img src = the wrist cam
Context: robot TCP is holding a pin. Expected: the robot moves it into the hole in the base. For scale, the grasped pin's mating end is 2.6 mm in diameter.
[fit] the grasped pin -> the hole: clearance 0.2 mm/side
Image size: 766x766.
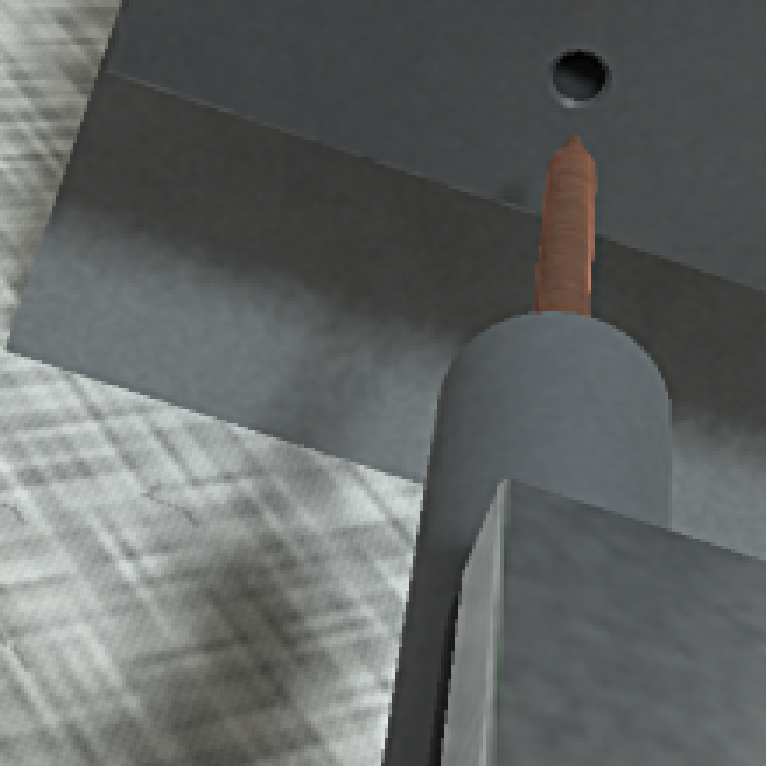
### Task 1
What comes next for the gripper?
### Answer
It's lined up and straight, so push it straight in.

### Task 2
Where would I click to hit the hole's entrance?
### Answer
(578, 79)

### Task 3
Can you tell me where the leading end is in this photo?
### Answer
(574, 137)

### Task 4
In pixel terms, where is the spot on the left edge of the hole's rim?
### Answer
(552, 77)

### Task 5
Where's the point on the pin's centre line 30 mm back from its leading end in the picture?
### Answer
(549, 467)

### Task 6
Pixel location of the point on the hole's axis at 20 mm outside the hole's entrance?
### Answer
(565, 260)

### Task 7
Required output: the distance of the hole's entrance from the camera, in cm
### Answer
14.2 cm

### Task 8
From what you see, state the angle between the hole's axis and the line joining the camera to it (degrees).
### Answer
26 degrees

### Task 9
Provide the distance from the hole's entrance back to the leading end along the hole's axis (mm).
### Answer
7.0 mm

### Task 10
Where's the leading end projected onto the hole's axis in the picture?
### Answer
(574, 137)

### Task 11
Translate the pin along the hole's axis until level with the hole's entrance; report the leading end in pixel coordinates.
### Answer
(578, 80)
